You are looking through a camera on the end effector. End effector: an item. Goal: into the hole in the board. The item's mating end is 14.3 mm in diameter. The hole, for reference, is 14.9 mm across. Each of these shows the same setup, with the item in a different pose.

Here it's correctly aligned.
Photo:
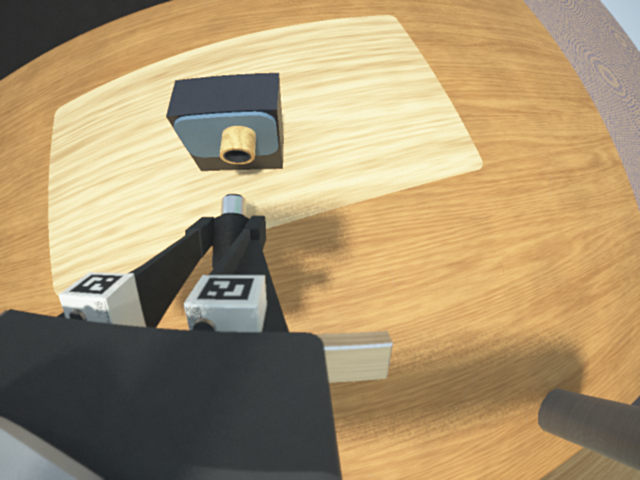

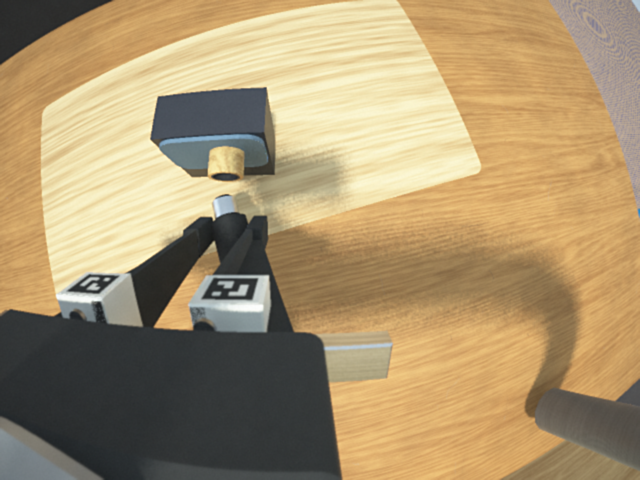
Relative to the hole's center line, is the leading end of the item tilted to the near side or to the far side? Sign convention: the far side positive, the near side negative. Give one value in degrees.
9

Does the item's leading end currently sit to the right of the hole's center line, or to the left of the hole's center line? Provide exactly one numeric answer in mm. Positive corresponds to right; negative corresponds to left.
-1.0

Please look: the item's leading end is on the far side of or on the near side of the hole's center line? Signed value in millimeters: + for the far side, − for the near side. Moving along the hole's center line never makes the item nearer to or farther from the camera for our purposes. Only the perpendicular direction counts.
-2.3

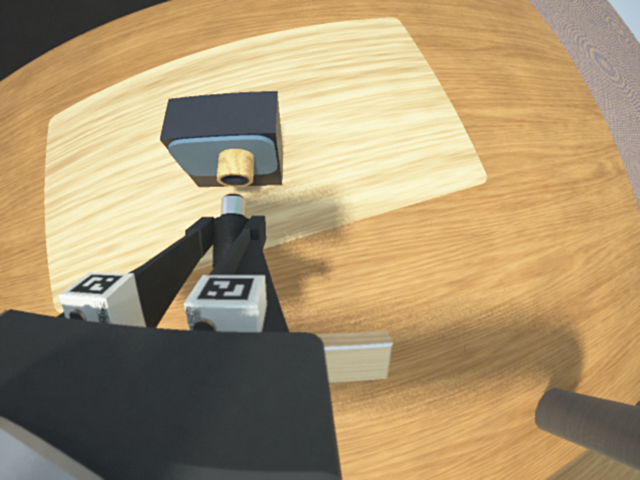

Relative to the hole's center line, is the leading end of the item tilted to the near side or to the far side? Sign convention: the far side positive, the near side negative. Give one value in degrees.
0

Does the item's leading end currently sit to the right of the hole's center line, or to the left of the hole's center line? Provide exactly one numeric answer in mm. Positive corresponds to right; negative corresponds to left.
0.0

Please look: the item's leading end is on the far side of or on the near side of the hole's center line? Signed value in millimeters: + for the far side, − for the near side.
0.0

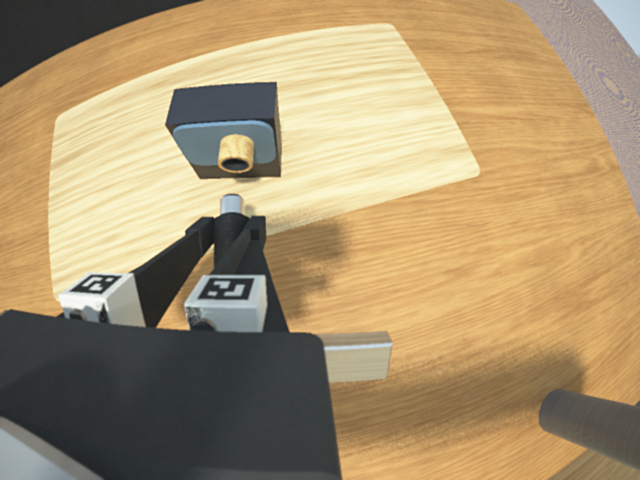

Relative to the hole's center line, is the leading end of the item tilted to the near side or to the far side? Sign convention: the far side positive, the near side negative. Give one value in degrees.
1

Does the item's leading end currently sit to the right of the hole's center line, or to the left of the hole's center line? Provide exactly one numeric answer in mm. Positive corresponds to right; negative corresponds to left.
-0.3

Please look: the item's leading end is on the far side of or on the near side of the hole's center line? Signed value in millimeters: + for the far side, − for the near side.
-2.7

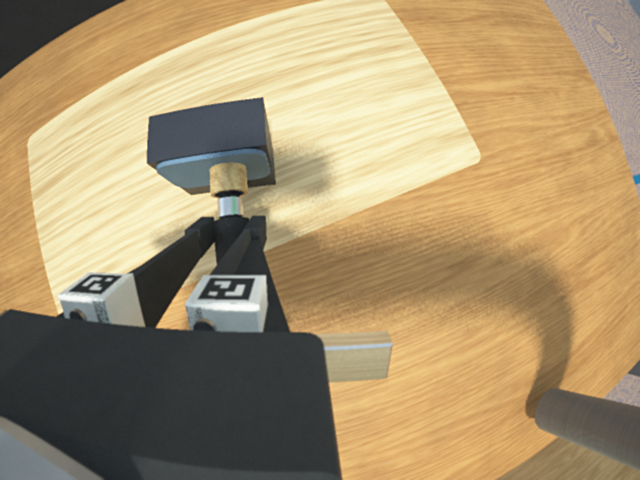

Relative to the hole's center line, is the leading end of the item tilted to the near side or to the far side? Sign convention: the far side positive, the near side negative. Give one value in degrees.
0

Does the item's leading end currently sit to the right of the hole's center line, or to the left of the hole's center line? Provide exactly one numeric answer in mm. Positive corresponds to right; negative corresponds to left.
0.0

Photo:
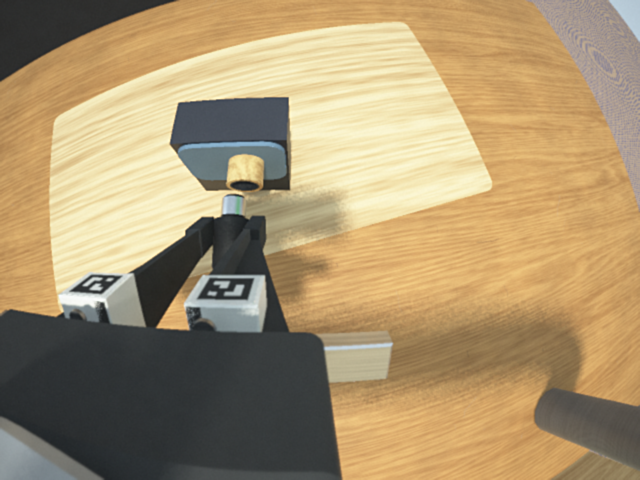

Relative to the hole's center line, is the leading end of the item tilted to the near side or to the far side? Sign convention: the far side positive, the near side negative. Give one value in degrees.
-2

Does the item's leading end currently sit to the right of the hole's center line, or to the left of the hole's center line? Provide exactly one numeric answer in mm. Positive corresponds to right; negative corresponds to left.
-5.3

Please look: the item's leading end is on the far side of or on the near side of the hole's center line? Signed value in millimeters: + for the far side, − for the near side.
-1.4

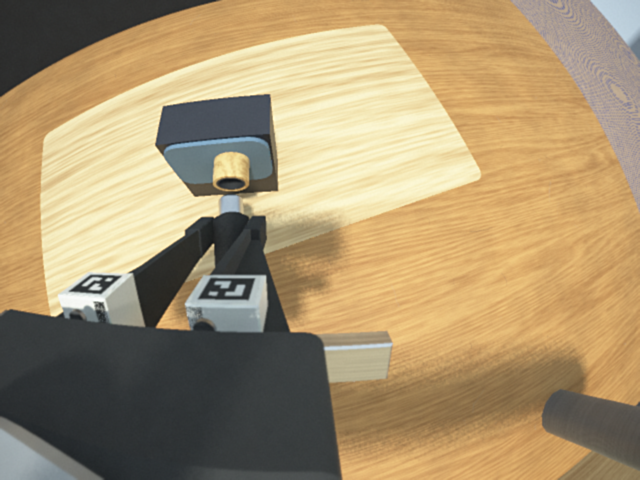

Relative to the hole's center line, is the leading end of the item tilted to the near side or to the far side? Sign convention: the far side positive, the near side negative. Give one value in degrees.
3

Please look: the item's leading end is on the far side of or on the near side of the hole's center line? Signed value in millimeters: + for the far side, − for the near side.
1.8

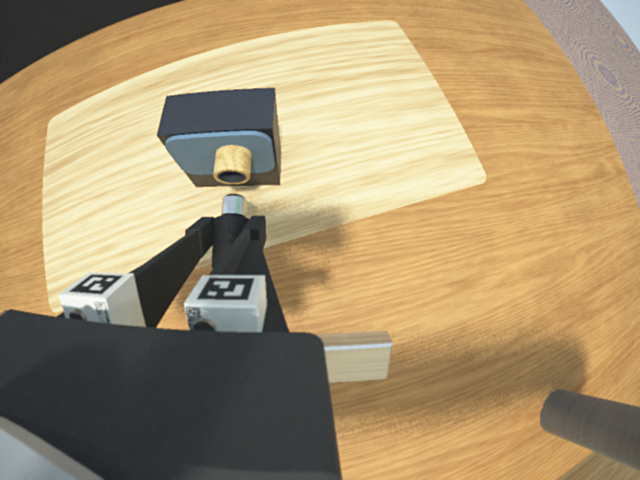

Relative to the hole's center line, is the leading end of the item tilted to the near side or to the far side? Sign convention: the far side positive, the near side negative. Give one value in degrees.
-1

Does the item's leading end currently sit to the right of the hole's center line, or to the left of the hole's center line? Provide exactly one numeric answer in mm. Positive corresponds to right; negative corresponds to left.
2.7

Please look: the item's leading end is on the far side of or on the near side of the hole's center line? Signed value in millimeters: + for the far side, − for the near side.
2.3
